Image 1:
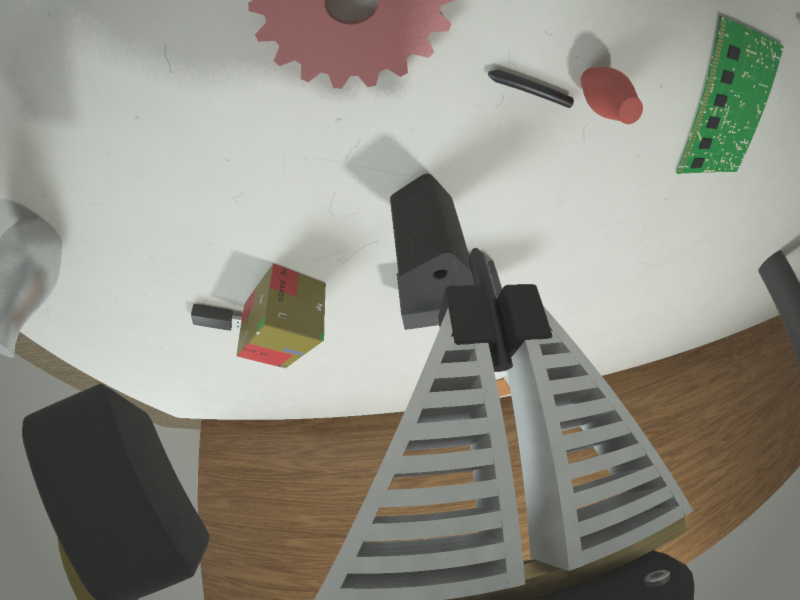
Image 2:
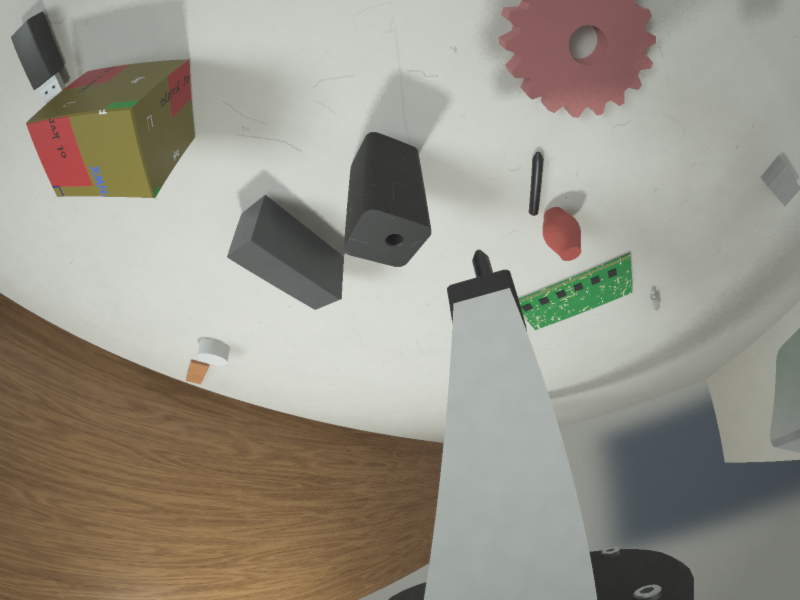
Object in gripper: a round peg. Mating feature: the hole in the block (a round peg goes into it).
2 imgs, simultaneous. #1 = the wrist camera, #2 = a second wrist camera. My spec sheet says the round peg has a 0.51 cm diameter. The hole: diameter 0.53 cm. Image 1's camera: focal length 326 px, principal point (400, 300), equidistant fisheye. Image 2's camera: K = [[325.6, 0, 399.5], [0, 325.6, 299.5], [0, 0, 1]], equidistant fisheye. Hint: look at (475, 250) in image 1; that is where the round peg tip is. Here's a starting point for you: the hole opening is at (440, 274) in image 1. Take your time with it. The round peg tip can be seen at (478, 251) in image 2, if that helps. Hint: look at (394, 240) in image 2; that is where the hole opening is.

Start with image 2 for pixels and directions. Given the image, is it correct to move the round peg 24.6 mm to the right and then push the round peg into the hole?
No. That move goes the wrong way. Swing the round peg's tail end 2 degrees away from the viewer, pivoting on its tip. Shift the round peg 24.6 mm to the left. Then push it straight in.
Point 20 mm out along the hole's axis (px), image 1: (450, 323)
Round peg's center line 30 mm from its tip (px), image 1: (497, 343)
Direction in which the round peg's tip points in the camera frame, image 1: [-0.06, -0.83, 0.55]
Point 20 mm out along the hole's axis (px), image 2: (397, 294)
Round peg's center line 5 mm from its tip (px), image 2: (482, 265)
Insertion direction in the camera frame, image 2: [-0.05, -0.86, 0.52]
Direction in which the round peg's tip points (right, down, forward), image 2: [-0.06, -0.83, 0.55]
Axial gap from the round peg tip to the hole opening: 9.4 mm
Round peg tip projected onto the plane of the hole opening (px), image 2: (472, 228)
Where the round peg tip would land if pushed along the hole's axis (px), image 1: (468, 227)

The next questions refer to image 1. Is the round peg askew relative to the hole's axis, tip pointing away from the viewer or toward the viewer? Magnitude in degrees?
Away, 2 degrees

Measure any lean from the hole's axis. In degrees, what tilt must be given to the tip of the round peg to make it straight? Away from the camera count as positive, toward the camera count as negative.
-2°
